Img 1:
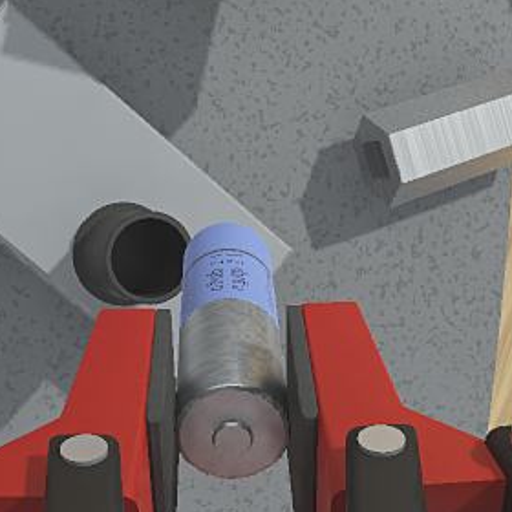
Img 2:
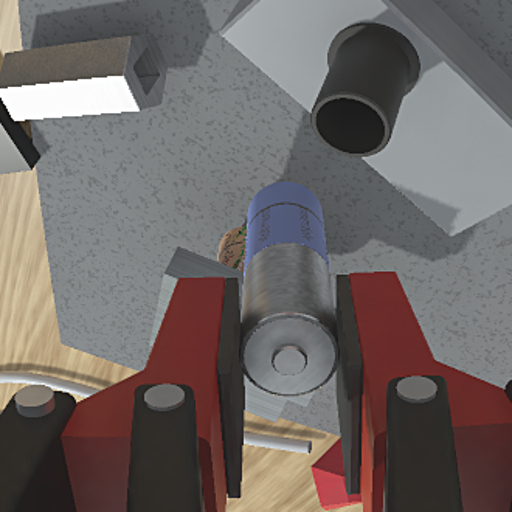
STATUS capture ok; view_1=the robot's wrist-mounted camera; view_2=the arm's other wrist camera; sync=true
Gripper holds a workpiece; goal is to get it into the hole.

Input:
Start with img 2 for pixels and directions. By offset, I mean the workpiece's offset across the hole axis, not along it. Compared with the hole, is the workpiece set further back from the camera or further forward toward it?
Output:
Further back
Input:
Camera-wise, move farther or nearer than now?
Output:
Nearer
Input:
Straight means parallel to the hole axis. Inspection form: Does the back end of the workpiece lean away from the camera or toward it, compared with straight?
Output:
The back end leans 27° toward the camera.
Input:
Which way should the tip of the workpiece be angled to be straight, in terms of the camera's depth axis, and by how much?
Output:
Toward the camera, 27°
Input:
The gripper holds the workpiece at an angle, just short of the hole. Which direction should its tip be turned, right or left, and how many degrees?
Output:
Right, 10 degrees
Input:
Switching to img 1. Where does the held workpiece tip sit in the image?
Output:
(227, 261)
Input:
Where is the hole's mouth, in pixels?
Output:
(150, 258)
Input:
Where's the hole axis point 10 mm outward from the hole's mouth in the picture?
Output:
(163, 260)
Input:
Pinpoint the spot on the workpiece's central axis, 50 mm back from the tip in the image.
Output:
(232, 434)
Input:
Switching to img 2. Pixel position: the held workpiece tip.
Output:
(284, 215)
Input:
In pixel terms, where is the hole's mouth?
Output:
(350, 126)
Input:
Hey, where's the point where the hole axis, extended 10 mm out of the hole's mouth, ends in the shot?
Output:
(338, 157)
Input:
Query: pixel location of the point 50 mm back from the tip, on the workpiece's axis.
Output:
(289, 357)
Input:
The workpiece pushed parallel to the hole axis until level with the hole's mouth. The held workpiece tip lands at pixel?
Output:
(323, 122)
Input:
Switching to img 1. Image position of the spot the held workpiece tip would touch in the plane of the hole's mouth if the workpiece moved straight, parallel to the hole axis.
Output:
(180, 255)
